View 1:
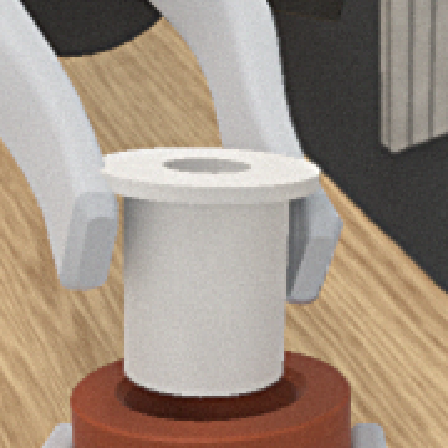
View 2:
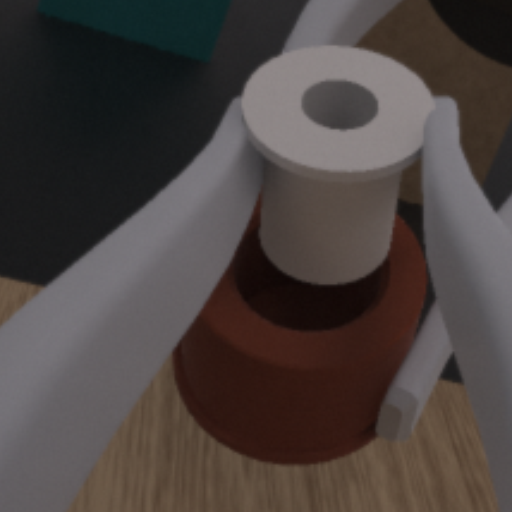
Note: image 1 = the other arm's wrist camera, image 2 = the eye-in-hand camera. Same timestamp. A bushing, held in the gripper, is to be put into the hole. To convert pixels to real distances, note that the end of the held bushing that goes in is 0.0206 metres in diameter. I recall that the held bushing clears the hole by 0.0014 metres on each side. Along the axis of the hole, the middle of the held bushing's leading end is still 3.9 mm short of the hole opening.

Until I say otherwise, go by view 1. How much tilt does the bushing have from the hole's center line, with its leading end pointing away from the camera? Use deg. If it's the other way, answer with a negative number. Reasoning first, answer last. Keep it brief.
Leading end at (204, 367)
20 mm back along its center line: (206, 217)
If it were straight, that would be at (198, 216)
The difference has a component of 0.8 px nearer to the camera
At about 1.51 px/mm, that's 0.8 / 1.51 = 0.5 mm
Its back end leans asin(0.5 / 20) = 1° that way, so its leading end points further from the camera
Answer: 1

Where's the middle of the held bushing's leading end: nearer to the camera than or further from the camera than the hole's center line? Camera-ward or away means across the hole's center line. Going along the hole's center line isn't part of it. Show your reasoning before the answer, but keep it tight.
View 1: leading end at (204, 367), hole at (211, 386)
View 2: leading end at (325, 233), hole at (309, 263)
Let g be the gap along the axis, d the offset away from view 1's camera, and s the offset to the right in view 1
s ≈ -1.0 mm
In view 1 it looks 2.5 mm out along the axis: 0.94 g + 0.34 d = 2.5
In view 2 it looks 5.0 mm out along the axis: 0.64 g - 0.74 d + 0.2 s = 5.0
Solving: g = 4.0 mm, d = -3.6 mm
Answer: Nearer

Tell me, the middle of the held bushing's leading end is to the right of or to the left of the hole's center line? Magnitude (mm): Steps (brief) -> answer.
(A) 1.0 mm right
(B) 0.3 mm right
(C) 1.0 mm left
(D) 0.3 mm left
Leading end at (204, 367), hole at (211, 386)
Gap along the axis ≈ 3.9 mm
Pushed straight in, it lands at (205, 395)
Its miss has a component of 7.2 px to the left
Scale that way ≈ 7.51 px/mm
Offset = 7.2 / 7.51 = 1.0 mm
Answer: C

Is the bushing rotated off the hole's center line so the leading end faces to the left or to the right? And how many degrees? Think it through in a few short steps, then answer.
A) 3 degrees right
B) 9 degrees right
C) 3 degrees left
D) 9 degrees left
Leading end at (204, 367)
20 mm back along its center line: (206, 217)
If it were straight, that would be at (198, 216)
The difference has a component of 7.5 px to the right
At about 8.0 px/mm, that's 7.5 / 8.0 = 0.9 mm
Its back end leans asin(0.9 / 20) = 3° that way, so its leading end points to the left
Answer: C
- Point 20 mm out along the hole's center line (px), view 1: (207, 241)
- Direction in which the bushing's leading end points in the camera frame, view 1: [-0.04, 0.95, 0.31]
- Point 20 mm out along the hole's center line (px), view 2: (322, 174)
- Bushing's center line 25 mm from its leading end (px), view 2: (339, 112)
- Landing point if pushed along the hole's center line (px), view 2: (323, 249)

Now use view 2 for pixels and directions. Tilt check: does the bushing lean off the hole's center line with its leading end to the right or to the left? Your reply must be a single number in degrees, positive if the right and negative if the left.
2

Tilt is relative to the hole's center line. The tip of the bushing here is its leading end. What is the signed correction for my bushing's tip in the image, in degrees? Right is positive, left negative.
-2°
